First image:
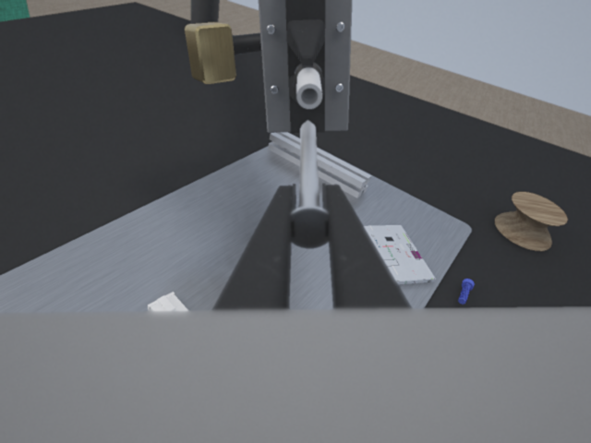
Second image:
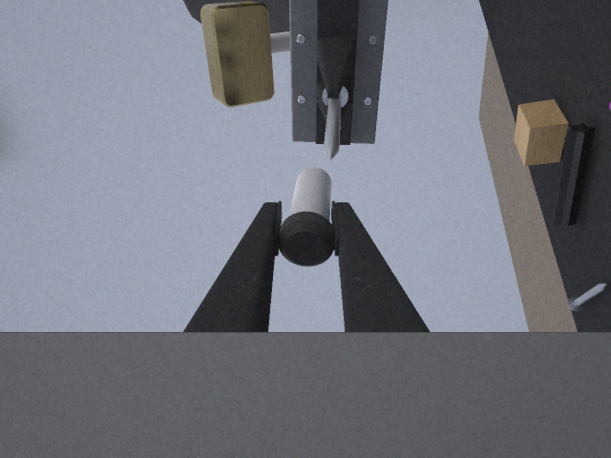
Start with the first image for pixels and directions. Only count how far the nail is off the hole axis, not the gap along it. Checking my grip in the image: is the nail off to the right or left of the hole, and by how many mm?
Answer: Left, 1.2 mm

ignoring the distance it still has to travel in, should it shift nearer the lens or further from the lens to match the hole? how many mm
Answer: nearer the lens, 4.6 mm
